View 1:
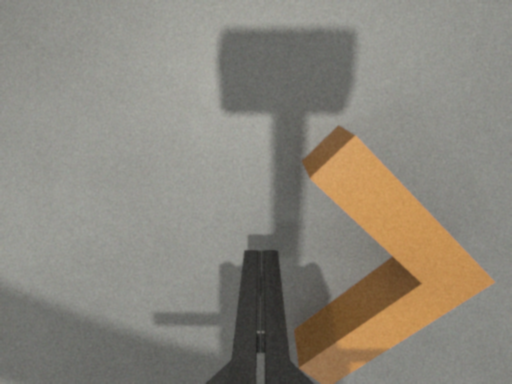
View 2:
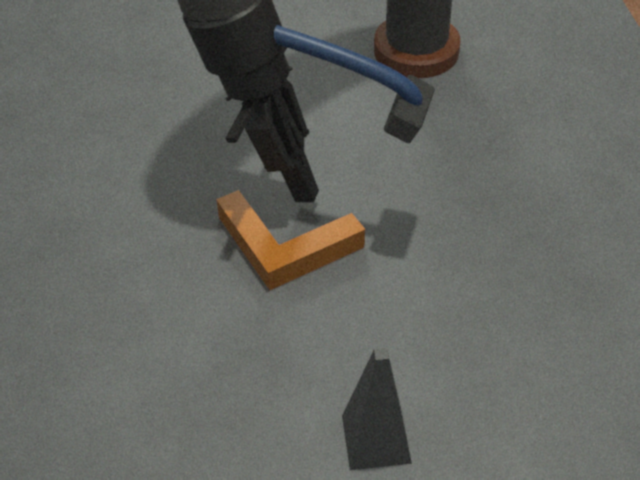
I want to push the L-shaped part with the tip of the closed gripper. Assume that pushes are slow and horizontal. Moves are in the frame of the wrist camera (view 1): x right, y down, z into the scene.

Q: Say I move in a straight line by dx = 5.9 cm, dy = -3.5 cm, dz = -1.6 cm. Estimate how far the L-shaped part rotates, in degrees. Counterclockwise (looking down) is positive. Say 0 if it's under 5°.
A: -29
